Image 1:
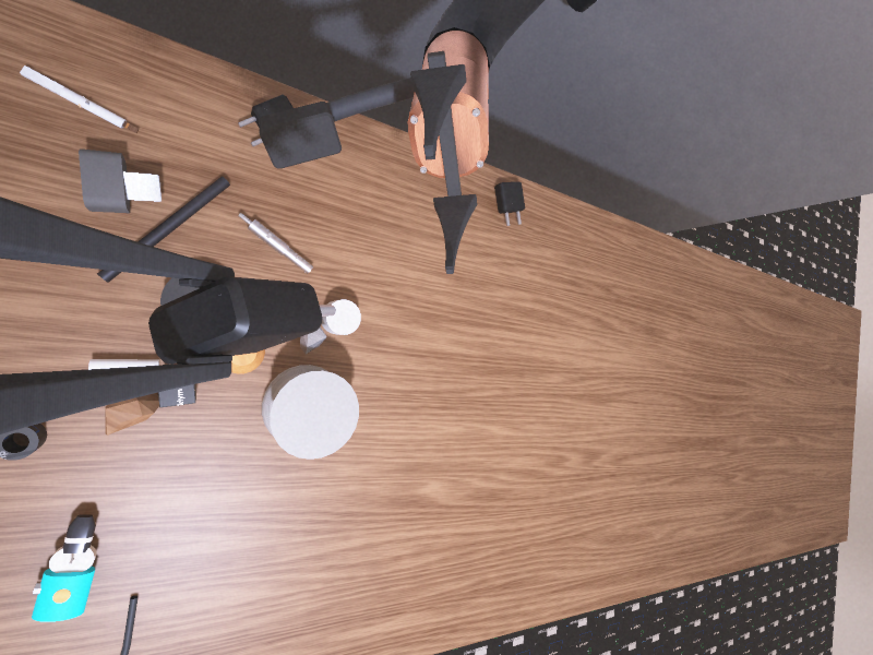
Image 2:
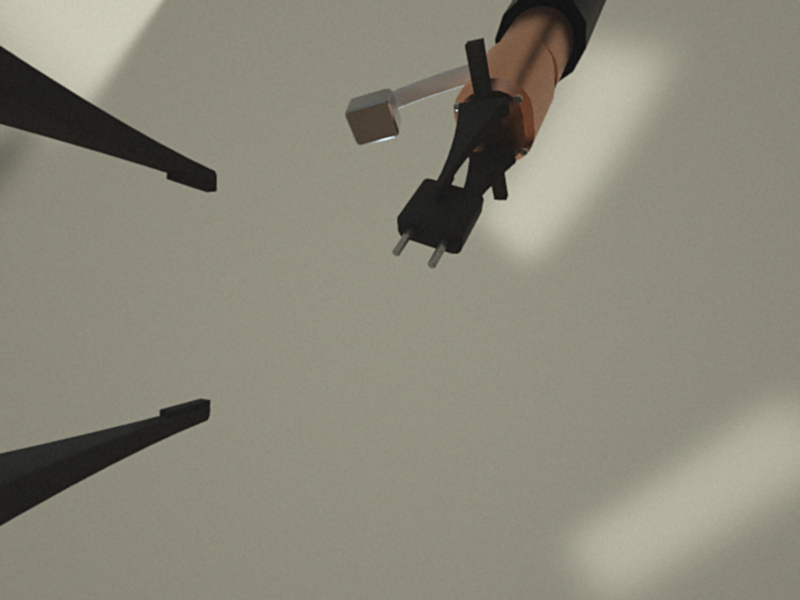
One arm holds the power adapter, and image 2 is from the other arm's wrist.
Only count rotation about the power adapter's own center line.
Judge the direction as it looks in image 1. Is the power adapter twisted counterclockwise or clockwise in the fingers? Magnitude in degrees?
18° counterclockwise
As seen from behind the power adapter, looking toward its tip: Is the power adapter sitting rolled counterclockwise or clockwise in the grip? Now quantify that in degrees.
18° counterclockwise
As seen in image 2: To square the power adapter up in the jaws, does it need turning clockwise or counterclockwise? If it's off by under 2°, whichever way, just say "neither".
Counterclockwise
